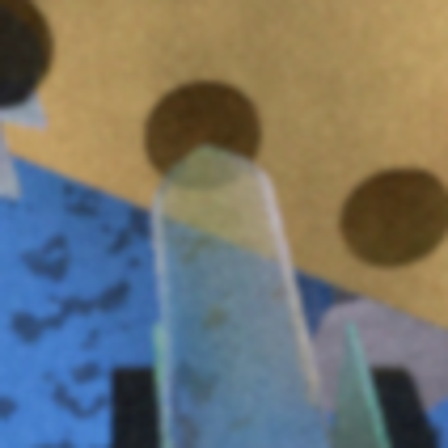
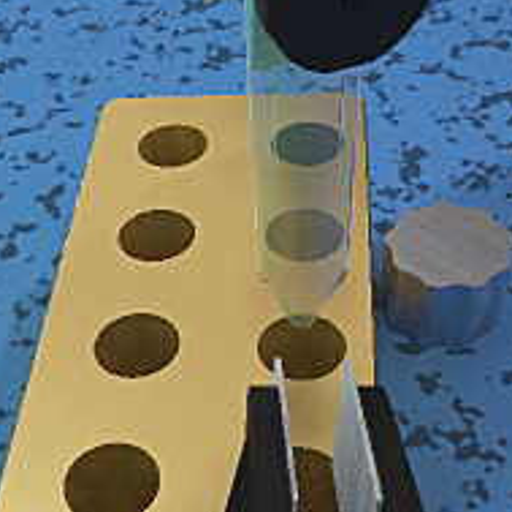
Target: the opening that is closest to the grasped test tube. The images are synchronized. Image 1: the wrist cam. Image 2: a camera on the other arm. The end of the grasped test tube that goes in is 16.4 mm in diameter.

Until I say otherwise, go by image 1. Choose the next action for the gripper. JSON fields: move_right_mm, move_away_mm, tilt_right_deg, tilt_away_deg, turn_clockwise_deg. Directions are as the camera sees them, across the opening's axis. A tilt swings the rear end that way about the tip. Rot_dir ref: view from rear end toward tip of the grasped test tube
{"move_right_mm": 0.1, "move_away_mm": -0.1, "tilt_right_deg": 0, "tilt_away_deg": 0, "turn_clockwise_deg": 0}
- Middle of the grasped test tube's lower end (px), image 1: [205, 159]
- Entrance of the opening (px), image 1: [202, 136]
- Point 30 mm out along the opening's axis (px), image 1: [218, 238]
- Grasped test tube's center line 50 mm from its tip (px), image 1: [237, 358]
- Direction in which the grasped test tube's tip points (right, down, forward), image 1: [0.00, -0.60, 0.80]
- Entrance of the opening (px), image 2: [301, 346]
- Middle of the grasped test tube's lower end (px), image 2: [302, 320]
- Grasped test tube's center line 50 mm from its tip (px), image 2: [304, 81]
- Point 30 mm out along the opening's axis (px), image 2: [302, 227]
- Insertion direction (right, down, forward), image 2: [0.08, 0.61, 0.79]
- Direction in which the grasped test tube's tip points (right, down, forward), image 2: [0.09, 0.61, 0.79]
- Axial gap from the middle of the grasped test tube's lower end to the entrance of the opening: 7.2 mm
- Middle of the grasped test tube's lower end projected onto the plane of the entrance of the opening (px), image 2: [302, 346]
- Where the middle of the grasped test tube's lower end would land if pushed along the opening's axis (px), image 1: [202, 137]

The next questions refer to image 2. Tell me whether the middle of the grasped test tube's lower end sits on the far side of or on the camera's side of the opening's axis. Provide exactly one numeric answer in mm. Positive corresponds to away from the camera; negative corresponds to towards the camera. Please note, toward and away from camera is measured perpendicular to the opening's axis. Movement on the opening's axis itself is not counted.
0.0
